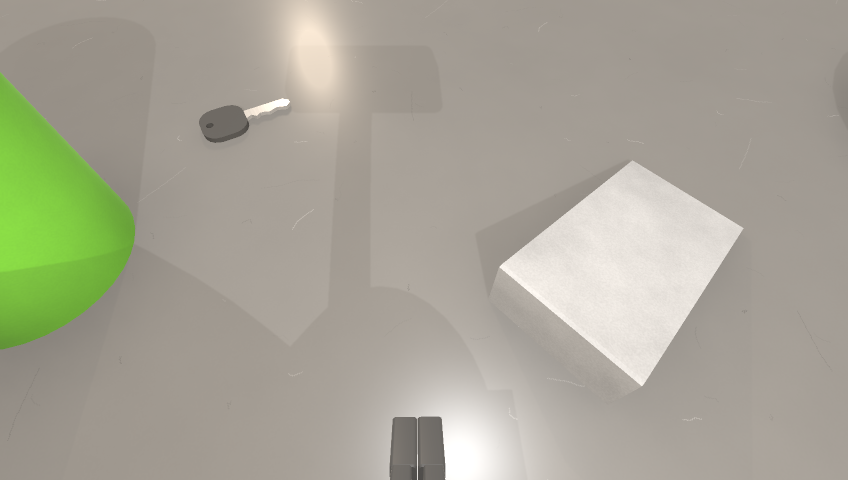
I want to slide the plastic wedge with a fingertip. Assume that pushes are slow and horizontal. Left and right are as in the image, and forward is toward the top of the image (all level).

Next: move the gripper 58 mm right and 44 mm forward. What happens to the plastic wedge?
It slides along with almost no turn.

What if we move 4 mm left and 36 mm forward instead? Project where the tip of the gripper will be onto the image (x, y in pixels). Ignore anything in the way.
(407, 322)

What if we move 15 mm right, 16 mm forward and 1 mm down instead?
(459, 379)

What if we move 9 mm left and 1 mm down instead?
(388, 427)

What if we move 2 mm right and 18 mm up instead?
(423, 416)
